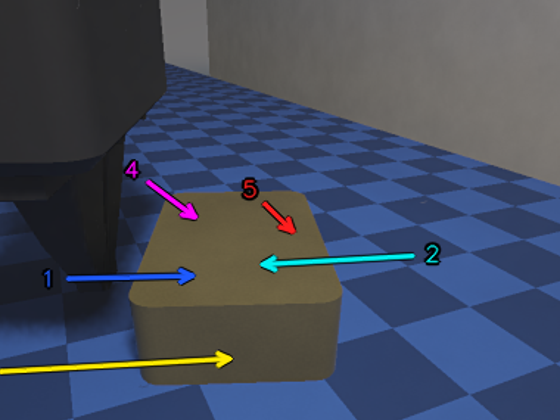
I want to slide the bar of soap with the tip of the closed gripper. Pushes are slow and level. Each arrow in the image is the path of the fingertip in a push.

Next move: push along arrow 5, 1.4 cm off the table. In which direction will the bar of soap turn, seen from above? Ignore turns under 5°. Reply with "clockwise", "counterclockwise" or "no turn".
clockwise
